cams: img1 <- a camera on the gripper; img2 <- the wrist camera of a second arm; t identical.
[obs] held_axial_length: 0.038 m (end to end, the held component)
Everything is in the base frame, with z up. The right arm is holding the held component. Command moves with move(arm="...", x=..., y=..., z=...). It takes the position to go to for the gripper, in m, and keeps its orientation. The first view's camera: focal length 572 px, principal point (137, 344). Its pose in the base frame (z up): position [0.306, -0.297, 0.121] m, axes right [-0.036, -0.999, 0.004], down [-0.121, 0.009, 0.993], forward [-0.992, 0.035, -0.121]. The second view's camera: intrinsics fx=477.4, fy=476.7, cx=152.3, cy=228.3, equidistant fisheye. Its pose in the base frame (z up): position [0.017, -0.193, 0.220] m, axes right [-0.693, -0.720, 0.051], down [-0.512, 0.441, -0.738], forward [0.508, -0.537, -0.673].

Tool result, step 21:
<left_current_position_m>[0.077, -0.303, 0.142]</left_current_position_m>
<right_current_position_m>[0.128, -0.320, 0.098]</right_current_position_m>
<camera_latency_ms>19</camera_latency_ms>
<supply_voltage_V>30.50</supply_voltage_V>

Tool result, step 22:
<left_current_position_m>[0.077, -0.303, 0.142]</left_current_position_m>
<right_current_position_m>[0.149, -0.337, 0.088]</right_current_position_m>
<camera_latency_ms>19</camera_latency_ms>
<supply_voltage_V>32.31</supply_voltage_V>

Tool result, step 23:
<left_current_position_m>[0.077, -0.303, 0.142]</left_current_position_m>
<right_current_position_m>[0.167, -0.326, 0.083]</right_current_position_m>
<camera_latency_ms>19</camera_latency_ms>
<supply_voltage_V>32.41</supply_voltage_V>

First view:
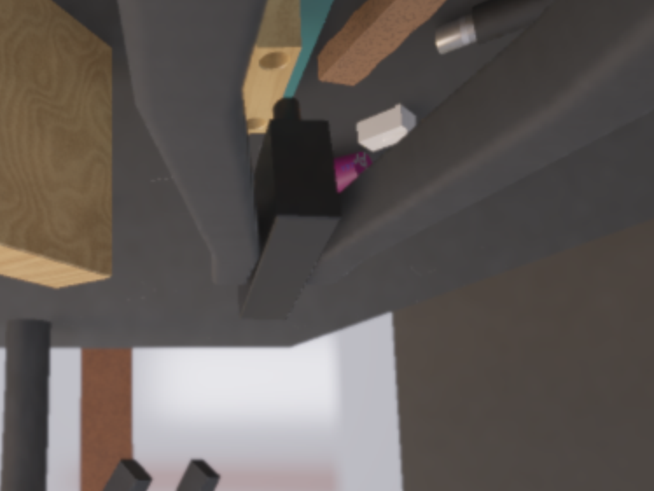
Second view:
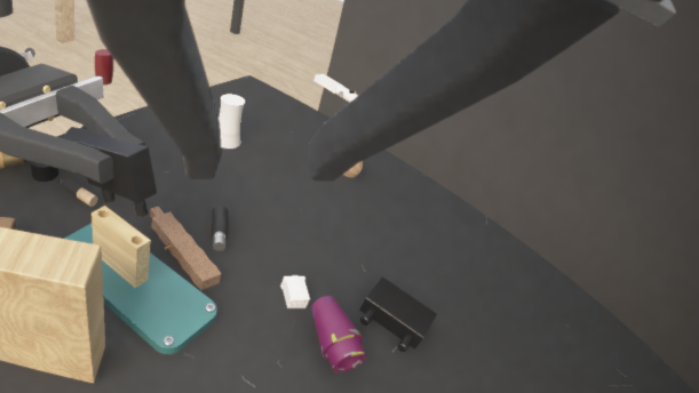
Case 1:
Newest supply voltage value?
32.41 V
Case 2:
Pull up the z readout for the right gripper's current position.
0.083
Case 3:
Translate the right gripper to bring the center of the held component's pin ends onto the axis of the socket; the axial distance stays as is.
move(arm="right", x=0.169, y=-0.324, z=0.083)
